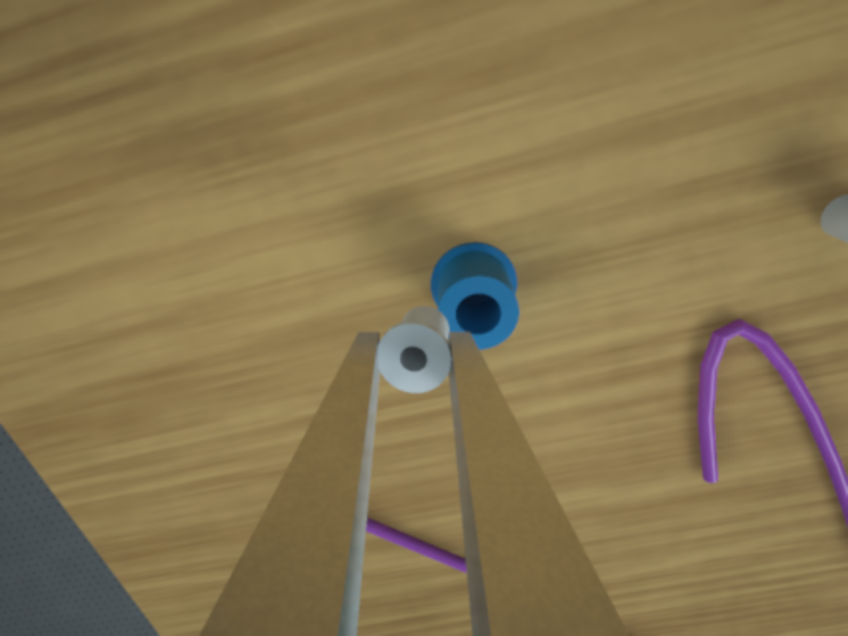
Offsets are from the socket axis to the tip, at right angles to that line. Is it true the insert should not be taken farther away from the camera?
No
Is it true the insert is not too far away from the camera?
Yes
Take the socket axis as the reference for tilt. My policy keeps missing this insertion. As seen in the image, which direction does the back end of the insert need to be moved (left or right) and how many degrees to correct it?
Right, 6 degrees
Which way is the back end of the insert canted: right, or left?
It's canted left.
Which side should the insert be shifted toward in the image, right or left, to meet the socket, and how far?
Right, 13 mm
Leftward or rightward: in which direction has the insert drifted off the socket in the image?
Leftward
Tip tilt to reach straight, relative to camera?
7° toward the camera.
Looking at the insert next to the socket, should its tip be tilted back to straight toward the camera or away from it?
Its tip should be tilted back toward the camera.
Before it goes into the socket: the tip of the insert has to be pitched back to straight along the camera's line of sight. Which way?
Toward the lens
